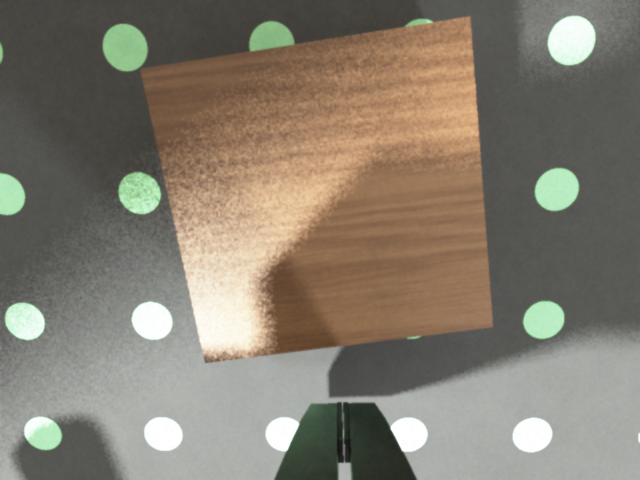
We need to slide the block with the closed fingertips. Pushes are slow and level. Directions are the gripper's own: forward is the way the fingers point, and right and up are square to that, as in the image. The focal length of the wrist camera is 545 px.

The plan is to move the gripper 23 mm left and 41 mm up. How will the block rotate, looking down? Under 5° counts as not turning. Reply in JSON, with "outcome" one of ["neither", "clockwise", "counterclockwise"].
{"outcome": "clockwise"}
